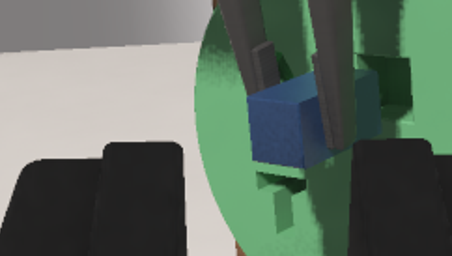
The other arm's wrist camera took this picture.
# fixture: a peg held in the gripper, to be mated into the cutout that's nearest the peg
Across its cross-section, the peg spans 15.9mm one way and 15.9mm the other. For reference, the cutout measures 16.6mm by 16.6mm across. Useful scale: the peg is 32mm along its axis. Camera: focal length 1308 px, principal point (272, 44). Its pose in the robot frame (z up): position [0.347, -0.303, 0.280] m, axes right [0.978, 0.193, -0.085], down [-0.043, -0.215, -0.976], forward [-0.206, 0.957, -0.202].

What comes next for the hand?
It's lined up and straight, so slide it straight in.
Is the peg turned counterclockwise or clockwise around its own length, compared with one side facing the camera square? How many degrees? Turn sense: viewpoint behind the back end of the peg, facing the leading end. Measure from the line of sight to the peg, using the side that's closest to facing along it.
23.6° clockwise
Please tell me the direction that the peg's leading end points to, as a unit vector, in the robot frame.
[0.47, 0.88, 0.01]
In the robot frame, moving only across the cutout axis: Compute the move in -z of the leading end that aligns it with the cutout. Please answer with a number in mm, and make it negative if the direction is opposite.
0.3
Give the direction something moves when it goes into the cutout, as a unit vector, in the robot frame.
[0.47, 0.88, 0.00]
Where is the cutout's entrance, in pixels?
(383, 88)
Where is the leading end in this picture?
(354, 98)
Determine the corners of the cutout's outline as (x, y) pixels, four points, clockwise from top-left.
(355, 54), (408, 59), (413, 122), (359, 116)
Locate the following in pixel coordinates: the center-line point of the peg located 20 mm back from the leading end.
(305, 119)
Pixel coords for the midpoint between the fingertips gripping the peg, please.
(307, 140)
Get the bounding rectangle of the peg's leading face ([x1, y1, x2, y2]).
[328, 67, 381, 130]
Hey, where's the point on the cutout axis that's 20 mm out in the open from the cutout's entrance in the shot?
(337, 107)
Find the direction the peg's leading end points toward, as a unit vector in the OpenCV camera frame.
[0.63, -0.22, 0.74]
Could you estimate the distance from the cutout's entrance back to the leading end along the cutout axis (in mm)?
12.6
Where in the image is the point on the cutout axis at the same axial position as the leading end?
(355, 100)
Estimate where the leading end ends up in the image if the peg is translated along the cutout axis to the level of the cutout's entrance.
(383, 86)
